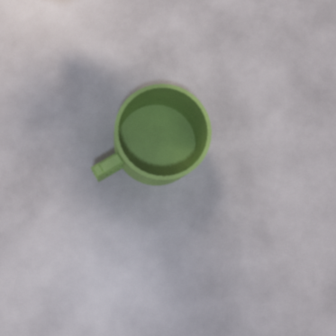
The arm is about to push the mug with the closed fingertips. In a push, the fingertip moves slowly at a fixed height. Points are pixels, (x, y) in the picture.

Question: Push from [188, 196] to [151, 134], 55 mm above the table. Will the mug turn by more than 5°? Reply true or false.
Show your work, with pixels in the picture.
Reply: In the picture, it goes mostly up.
The center of mass is at [153, 141].
The push's line passes through the center of mass.
Pushing up, through the center of mass, slides it with almost no turn.
Answer: false
